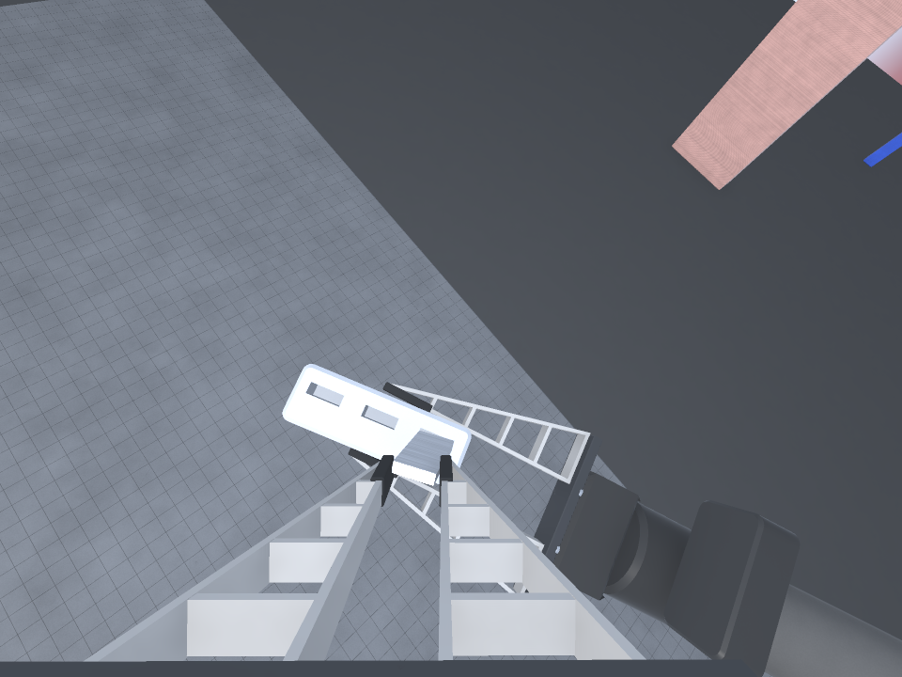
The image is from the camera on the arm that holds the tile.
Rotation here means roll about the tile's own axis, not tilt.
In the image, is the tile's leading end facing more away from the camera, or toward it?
Away
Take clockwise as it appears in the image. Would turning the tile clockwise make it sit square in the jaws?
No
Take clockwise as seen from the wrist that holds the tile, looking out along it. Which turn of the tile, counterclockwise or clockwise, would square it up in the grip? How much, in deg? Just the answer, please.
Counterclockwise, 13°
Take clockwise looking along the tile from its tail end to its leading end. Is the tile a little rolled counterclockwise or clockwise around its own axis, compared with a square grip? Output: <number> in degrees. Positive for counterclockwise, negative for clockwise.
-13
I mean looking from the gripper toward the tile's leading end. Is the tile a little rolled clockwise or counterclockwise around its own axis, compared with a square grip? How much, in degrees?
Clockwise, 13°
